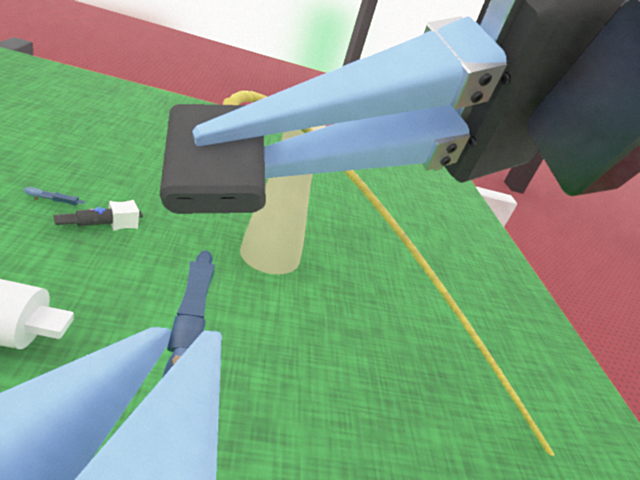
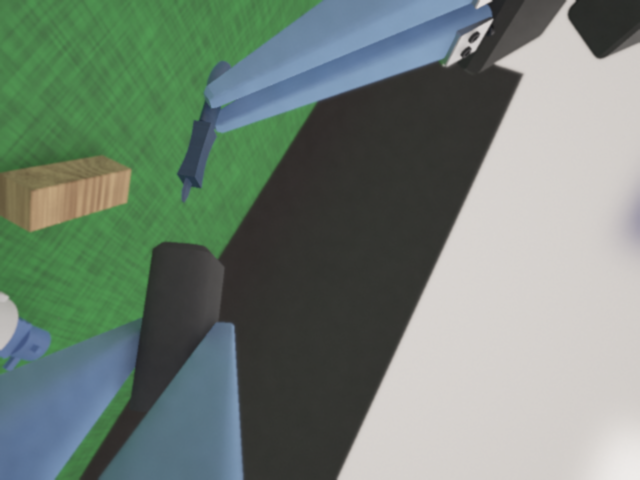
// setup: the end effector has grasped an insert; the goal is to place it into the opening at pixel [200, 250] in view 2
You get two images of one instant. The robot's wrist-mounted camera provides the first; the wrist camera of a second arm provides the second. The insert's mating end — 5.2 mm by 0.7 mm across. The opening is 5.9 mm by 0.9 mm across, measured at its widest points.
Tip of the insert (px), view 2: (183, 201)
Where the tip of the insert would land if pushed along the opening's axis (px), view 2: (176, 252)
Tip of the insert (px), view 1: (206, 250)
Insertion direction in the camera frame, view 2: [-0.07, 0.98, -0.20]
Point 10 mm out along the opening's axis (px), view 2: (205, 215)

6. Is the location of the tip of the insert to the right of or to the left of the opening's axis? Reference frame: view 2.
Left

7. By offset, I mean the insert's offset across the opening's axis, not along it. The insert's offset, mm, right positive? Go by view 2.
-6 mm
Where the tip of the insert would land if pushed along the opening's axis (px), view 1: (208, 212)
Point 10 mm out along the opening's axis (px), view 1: (227, 223)

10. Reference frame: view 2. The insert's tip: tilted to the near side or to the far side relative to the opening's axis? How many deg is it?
5° to the near side
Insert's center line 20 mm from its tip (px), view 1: (194, 303)
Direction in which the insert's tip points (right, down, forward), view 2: [-0.18, 0.93, -0.33]

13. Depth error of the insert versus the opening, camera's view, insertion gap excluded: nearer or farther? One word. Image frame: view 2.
farther
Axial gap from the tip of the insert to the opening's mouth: 1.5 cm
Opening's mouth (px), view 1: (228, 198)

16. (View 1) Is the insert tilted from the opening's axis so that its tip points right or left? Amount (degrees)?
8° right

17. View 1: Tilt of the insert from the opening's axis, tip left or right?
Right

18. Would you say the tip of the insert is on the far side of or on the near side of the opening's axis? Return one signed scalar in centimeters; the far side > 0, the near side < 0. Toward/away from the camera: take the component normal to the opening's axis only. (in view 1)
0.9
